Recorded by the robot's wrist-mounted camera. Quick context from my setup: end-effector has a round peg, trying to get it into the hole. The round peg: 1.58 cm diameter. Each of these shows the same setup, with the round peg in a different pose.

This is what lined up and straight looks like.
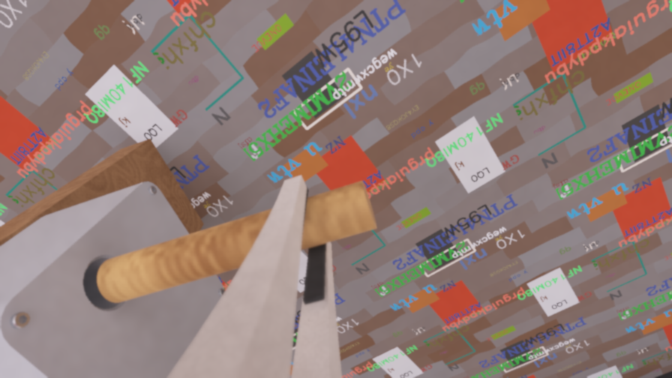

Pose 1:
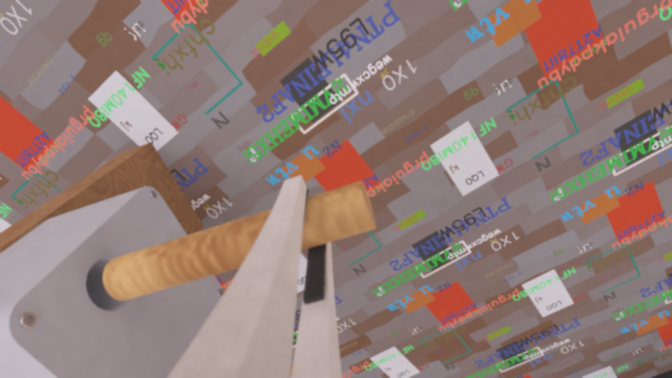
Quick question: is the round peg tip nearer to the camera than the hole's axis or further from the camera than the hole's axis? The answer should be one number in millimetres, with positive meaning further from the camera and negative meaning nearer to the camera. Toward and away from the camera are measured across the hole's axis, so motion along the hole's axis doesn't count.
-2.5
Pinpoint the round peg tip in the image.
(122, 278)

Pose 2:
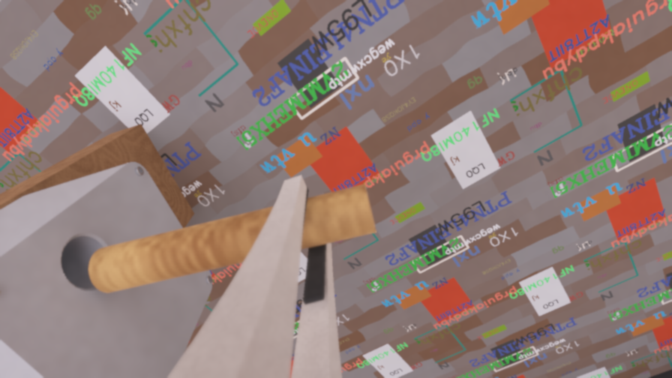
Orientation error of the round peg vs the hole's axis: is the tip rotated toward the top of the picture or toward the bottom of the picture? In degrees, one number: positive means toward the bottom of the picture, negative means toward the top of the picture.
-2
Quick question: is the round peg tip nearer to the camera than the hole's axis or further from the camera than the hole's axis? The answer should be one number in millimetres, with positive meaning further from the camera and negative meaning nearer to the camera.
2.6
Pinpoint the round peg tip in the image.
(108, 269)

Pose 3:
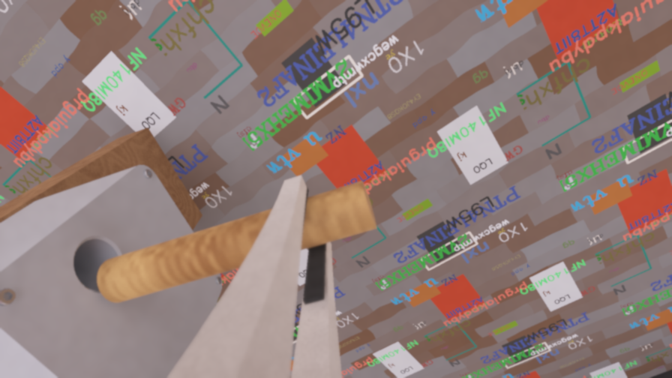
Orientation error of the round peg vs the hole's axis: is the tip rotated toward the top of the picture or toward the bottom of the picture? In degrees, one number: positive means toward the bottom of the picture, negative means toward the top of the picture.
0
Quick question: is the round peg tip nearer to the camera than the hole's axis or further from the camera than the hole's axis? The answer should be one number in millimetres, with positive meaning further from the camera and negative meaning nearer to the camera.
3.5
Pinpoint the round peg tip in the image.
(116, 279)

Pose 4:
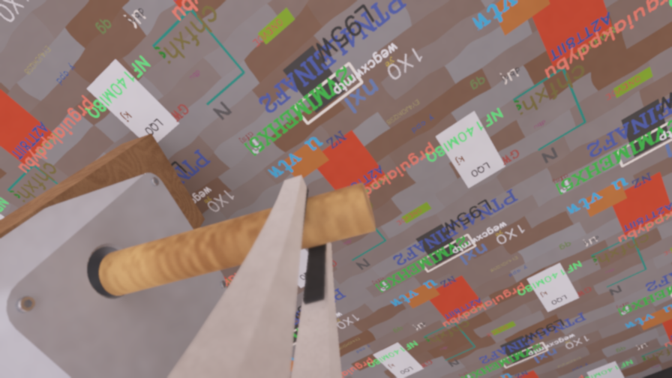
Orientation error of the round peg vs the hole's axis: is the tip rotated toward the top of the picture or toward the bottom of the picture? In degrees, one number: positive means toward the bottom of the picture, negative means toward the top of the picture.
-2
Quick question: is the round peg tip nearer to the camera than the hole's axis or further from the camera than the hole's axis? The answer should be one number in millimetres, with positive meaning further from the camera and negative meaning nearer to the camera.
0.8
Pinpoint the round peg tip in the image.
(118, 273)

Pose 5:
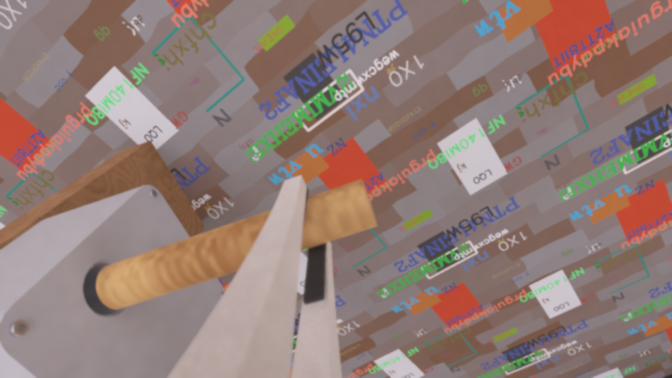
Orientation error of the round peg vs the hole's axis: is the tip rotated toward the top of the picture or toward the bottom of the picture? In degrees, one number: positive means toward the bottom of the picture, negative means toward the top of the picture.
2
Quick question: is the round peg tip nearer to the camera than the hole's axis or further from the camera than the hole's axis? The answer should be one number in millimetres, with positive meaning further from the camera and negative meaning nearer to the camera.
0.0
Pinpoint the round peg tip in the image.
(115, 286)

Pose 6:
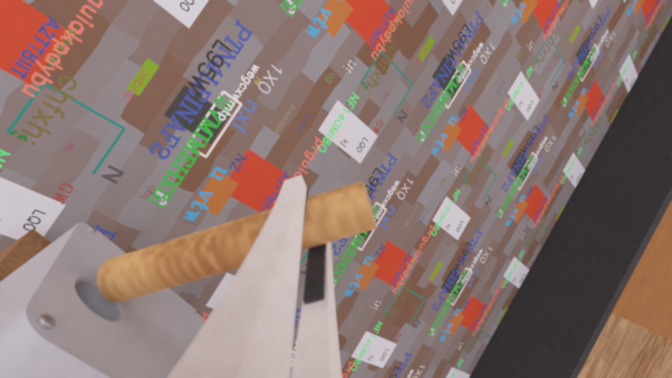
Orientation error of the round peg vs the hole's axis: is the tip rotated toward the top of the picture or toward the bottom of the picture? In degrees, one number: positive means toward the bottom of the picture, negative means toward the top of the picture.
-20
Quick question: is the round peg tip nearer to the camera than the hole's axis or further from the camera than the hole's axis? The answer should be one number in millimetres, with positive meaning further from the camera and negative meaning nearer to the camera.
5.5
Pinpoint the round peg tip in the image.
(116, 279)

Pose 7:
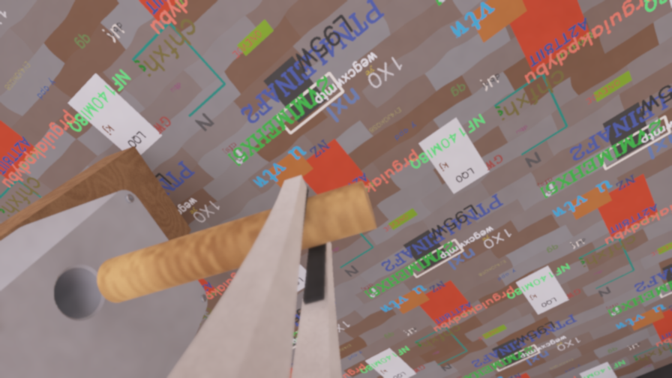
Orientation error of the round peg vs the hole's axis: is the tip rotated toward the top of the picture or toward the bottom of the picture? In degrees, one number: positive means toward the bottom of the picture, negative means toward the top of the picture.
-1
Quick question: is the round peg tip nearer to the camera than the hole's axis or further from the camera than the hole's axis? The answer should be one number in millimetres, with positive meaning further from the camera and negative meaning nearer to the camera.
0.8
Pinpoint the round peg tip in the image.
(116, 279)
